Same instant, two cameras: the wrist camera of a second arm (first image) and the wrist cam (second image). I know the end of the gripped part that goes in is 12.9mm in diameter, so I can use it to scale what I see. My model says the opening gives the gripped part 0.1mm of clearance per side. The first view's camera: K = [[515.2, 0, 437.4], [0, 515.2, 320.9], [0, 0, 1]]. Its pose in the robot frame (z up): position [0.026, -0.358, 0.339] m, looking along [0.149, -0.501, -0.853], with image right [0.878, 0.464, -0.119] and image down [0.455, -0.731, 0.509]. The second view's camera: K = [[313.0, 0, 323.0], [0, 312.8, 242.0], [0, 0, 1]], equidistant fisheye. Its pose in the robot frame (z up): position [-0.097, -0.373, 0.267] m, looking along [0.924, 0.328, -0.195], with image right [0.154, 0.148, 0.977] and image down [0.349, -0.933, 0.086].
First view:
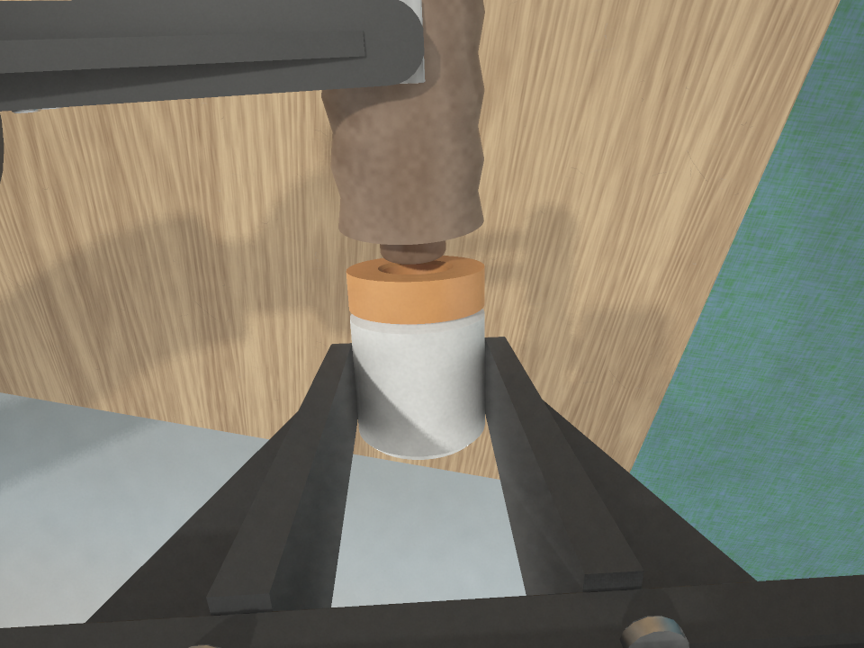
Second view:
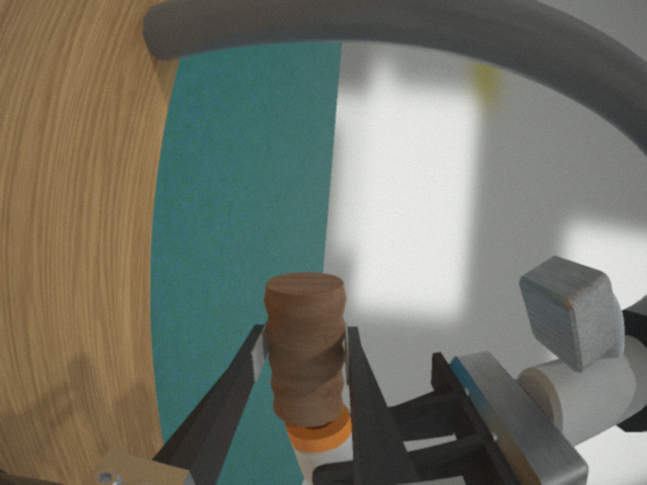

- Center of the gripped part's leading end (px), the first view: (413, 252)
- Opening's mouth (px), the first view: (415, 266)
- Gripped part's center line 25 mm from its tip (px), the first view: (405, 117)
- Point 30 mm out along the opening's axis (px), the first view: (408, 98)
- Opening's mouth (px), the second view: (317, 417)
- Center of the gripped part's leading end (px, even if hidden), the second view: (308, 415)
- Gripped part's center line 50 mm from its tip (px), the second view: (305, 302)
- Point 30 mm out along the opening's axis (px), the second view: (301, 357)
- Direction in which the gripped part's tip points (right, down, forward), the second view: [0.00, 0.98, 0.17]
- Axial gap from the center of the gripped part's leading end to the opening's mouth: 2.2 mm
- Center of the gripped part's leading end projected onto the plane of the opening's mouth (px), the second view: (309, 419)
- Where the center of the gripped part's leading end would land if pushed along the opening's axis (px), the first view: (413, 264)

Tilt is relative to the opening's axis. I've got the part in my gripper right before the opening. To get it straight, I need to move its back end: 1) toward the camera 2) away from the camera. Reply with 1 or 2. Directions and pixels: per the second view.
2

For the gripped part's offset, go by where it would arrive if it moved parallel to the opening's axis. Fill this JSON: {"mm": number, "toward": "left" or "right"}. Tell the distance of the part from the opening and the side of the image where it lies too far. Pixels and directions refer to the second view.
{"mm": 3.1, "toward": "left"}

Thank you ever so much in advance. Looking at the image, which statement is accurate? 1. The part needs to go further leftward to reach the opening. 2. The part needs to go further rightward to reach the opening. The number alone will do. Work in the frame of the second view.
2

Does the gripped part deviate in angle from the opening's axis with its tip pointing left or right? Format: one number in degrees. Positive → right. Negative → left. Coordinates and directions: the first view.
1

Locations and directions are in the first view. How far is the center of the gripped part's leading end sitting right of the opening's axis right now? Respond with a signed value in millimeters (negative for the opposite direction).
-0.3
